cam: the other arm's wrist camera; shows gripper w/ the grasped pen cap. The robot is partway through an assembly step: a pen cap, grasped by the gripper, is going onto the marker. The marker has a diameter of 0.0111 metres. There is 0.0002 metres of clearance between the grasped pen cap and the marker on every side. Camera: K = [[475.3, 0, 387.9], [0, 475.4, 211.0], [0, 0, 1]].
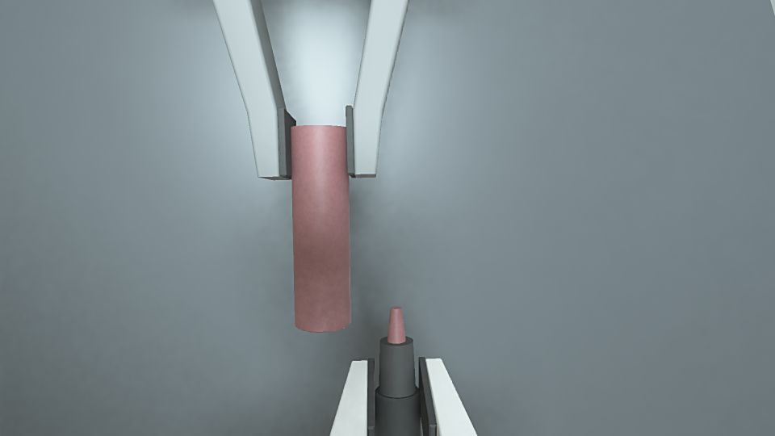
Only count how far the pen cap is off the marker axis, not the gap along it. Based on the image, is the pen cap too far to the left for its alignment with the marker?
Yes
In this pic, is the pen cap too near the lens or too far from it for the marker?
Too near
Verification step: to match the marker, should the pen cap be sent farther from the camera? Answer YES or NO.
YES
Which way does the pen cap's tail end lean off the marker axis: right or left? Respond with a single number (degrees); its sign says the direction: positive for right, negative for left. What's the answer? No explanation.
+1
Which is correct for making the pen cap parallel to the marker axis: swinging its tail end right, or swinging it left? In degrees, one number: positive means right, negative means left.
-1
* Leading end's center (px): (323, 323)
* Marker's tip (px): (395, 307)
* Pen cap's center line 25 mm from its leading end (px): (321, 228)
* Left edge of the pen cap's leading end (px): (295, 324)
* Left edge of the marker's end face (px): (390, 307)
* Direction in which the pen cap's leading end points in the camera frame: [0.01, 1.00, 0.08]
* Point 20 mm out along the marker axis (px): (394, 240)
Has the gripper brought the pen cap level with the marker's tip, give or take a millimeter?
Yes
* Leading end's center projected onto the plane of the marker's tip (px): (323, 325)
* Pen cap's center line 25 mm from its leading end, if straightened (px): (320, 228)
